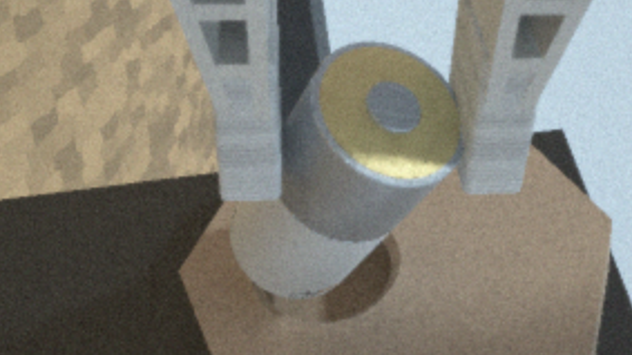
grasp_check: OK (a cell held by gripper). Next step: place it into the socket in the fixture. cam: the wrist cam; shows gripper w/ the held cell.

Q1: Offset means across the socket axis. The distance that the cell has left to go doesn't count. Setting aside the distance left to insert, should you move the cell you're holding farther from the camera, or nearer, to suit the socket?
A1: Nearer

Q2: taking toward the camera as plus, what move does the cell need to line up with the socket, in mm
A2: +2 mm

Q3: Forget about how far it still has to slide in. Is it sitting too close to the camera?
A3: No

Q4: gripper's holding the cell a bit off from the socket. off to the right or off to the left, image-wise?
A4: to the left

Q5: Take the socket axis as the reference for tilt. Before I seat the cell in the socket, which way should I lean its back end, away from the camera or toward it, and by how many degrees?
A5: Away from the camera, by 26 degrees.

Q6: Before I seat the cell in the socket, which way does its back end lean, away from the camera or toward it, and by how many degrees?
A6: Toward the camera, by 26 degrees.

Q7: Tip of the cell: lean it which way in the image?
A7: Right

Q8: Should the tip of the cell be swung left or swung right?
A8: It should be swung right.
